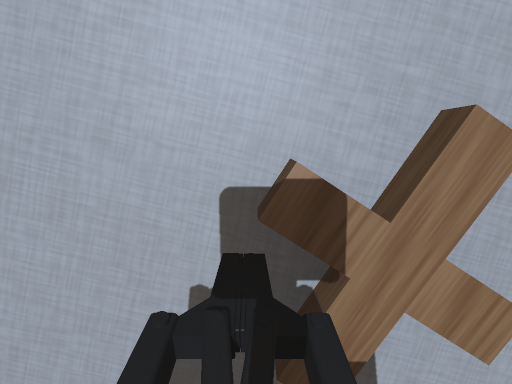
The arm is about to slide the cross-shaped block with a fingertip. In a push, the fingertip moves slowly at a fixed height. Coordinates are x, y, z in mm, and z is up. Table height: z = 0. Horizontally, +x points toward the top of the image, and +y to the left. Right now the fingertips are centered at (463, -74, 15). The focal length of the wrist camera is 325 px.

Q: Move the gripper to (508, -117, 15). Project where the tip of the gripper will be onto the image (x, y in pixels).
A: (369, 139)

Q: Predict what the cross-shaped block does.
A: It slides, and turns clockwise by about 45° (seen from above).
